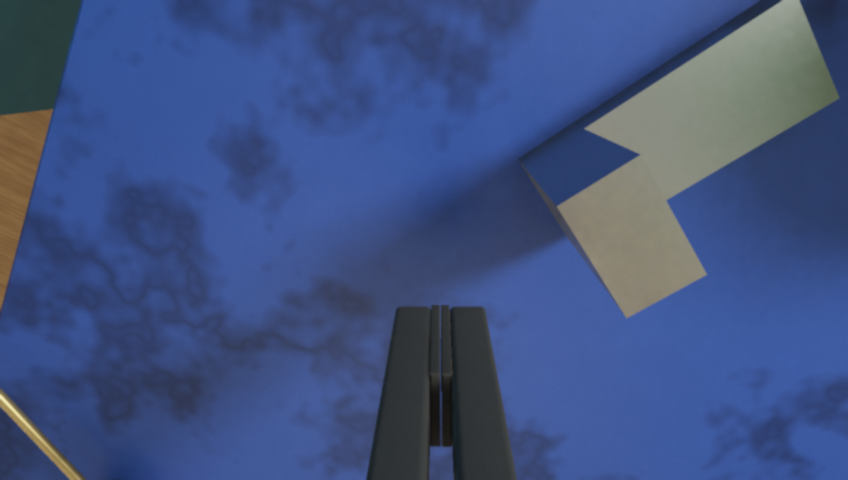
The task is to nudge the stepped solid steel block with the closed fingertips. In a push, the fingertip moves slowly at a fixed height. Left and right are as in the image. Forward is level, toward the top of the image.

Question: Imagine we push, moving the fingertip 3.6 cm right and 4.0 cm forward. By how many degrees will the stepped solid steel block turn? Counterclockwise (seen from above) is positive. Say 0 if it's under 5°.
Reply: -14

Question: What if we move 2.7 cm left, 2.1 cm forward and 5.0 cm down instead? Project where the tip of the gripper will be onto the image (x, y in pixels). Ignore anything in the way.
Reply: (365, 214)

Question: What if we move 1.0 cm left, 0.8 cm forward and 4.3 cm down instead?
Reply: (412, 253)
